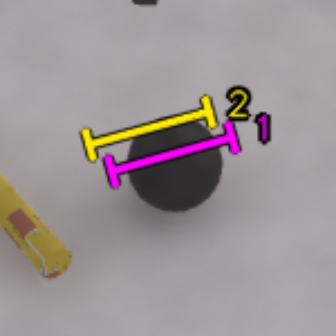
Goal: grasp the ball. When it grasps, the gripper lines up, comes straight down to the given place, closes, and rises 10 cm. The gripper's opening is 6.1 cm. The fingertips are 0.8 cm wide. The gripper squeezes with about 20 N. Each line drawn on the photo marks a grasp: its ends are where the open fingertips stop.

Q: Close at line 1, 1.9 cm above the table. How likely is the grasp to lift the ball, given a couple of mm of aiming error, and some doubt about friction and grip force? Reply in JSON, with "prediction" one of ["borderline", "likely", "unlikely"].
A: {"prediction": "likely"}
